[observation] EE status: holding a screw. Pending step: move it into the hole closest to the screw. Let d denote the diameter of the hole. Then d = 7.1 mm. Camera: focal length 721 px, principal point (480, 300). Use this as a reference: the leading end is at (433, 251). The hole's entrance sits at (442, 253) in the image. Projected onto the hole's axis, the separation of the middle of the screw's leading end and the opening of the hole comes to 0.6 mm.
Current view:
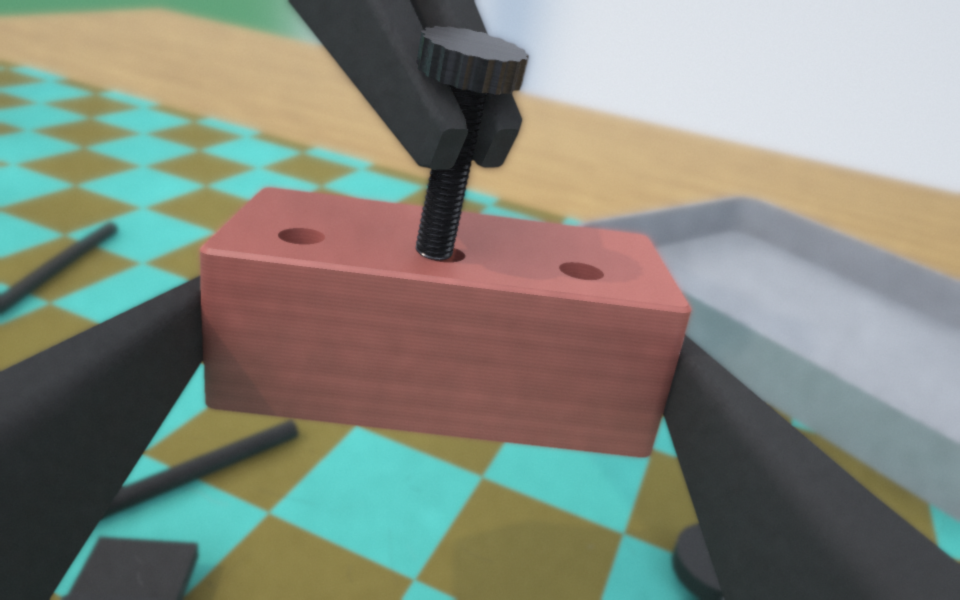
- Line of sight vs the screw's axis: 61 degrees

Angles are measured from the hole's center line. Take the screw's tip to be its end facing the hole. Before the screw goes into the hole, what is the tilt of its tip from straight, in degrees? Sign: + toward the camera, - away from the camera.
-8°

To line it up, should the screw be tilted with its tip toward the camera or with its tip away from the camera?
Tilt it 8° with its tip toward the camera.

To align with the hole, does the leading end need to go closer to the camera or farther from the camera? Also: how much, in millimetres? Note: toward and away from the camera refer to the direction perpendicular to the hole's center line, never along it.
Farther, 0.9 mm
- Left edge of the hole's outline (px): (420, 251)
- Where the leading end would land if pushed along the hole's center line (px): (433, 254)
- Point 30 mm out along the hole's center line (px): (466, 51)
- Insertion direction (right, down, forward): [-0.13, 0.90, 0.41]

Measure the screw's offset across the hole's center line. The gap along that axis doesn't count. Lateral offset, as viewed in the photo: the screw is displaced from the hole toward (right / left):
Left
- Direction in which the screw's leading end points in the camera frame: [-0.21, 0.82, 0.53]
